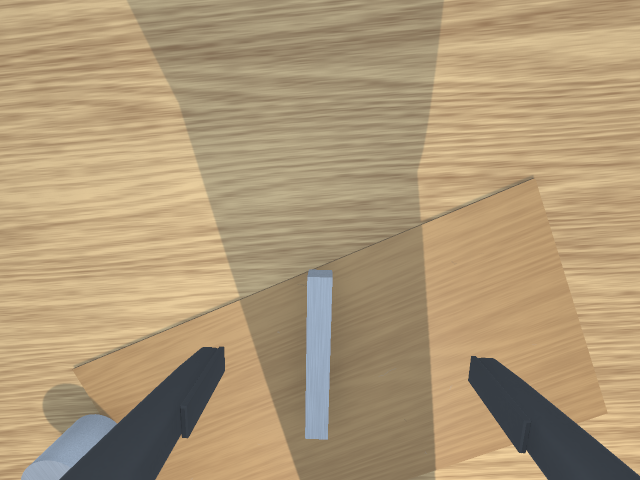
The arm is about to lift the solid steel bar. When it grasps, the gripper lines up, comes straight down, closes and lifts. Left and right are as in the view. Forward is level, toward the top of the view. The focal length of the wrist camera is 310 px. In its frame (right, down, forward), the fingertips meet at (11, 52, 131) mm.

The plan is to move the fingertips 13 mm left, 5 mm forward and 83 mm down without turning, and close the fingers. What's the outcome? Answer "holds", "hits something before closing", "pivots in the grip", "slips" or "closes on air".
closes on air

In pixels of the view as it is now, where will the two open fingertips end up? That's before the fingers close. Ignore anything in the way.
(245, 283) and (396, 288)

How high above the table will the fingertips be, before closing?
22 mm

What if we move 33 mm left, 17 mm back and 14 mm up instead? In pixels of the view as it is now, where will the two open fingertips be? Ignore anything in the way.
(132, 416) and (395, 427)

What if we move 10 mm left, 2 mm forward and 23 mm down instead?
(220, 329) and (428, 336)

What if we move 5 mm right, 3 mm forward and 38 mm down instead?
(255, 314) and (446, 321)

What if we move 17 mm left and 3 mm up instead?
(182, 362) and (430, 372)
